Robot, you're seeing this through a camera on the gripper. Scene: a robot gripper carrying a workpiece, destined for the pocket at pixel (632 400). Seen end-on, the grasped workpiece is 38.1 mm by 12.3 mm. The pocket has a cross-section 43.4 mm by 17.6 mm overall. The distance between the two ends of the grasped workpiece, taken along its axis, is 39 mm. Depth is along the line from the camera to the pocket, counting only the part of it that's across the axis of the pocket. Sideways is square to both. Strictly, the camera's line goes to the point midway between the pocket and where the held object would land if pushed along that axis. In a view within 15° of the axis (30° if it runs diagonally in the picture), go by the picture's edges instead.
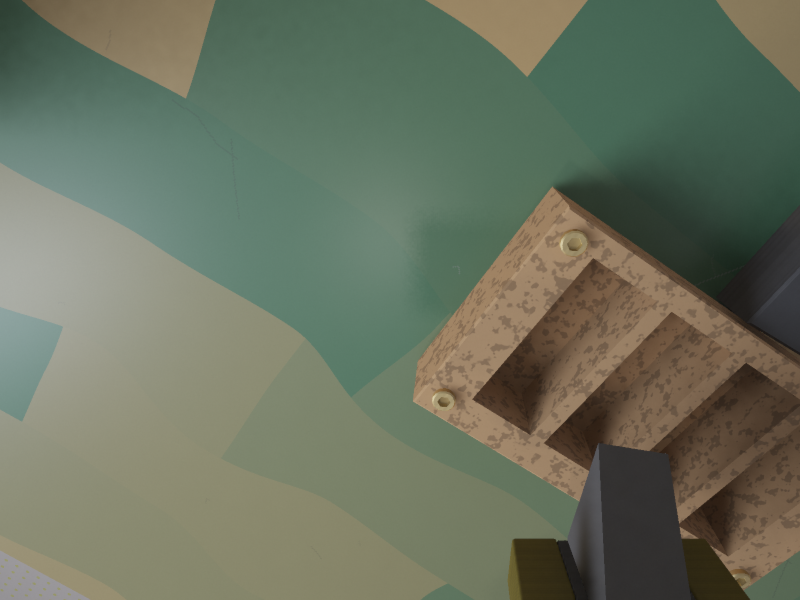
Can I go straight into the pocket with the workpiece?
Not yet. Swing the workpiece's rear end 16° right and 12° closer to the camera, pivoting on its leading end. Turn it 33° clockwise, as seen from its rear end. Move the workpiece 12.9 mm right and 7.1 mm closer to the camera. Then slide it straight in.
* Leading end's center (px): (611, 500)
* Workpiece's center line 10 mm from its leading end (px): (614, 546)
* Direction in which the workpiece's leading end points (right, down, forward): [0.23, -0.64, 0.73]
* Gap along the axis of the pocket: 19.5 mm
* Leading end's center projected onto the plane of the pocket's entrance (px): (589, 441)
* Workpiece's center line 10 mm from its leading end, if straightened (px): (625, 538)
